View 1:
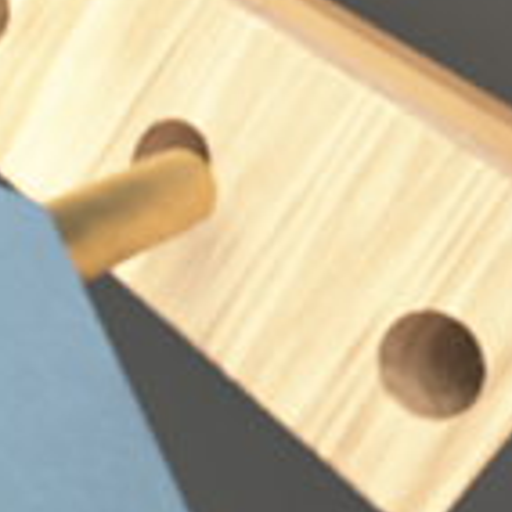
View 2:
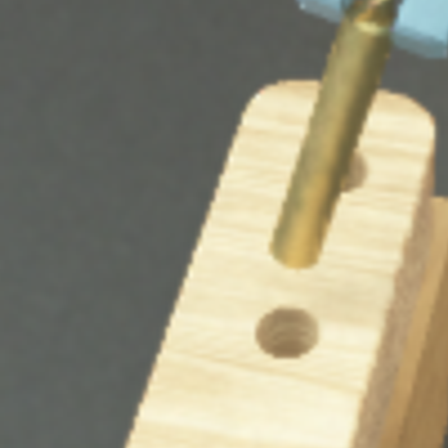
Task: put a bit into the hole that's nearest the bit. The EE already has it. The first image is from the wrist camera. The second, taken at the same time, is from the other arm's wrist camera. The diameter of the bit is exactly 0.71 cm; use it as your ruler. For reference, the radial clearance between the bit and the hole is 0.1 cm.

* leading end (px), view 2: (292, 256)
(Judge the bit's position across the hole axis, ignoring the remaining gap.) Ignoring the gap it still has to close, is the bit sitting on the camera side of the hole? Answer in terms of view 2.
No
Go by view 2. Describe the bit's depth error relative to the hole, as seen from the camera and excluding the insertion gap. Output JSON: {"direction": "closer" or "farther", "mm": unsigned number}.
{"direction": "farther", "mm": 7.1}
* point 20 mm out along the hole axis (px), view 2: (283, 239)
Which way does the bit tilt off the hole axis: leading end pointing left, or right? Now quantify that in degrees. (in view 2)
16.2 degrees left
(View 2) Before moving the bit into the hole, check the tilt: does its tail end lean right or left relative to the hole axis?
right
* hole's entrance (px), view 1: (169, 163)
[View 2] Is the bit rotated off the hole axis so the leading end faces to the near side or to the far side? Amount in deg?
9.5 degrees to the near side
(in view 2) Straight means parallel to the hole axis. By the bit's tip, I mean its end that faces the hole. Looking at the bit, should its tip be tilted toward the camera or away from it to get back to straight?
away
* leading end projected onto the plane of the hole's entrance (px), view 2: (294, 292)
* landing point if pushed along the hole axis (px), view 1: (227, 196)
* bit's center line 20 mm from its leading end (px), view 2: (330, 142)
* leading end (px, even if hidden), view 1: (184, 186)
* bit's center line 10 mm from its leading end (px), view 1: (133, 210)
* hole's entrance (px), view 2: (287, 332)
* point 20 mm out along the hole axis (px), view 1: (51, 132)
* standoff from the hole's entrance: 7.9 mm
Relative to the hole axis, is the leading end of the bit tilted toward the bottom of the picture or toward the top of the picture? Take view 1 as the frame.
up
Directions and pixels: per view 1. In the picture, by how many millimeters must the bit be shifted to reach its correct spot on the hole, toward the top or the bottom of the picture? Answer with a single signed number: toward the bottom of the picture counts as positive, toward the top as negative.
-1.8 mm
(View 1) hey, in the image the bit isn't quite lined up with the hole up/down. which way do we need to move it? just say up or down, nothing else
up
